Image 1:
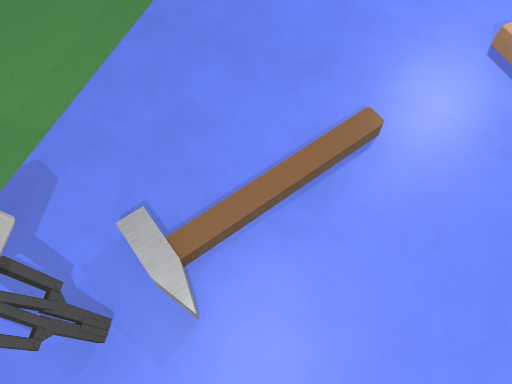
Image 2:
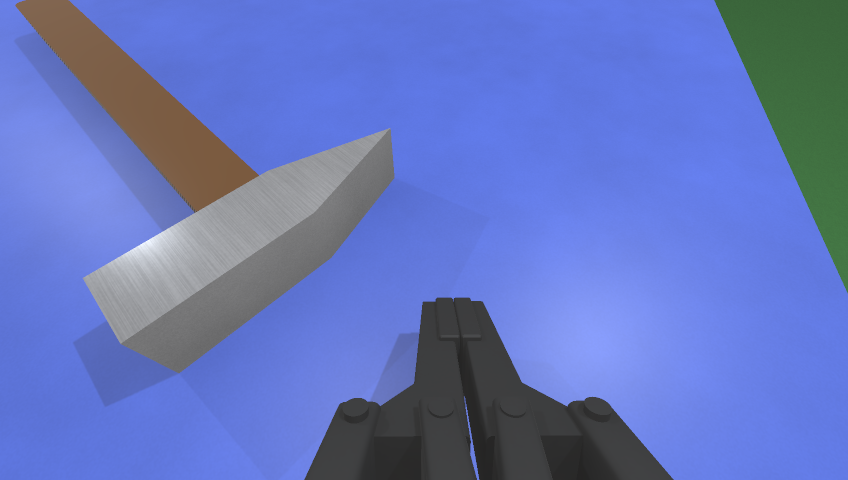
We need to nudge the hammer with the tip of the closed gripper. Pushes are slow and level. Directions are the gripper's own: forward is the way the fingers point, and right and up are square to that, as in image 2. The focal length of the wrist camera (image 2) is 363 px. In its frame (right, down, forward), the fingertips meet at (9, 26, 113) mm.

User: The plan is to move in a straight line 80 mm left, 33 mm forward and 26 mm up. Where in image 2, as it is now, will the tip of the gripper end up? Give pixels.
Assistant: (233, 219)

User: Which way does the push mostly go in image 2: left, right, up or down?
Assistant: left

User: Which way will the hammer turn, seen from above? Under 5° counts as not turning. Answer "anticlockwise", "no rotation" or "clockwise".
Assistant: no rotation

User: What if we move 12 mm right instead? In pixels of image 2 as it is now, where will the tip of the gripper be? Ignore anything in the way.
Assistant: (491, 323)

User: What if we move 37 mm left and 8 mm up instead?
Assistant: (331, 299)
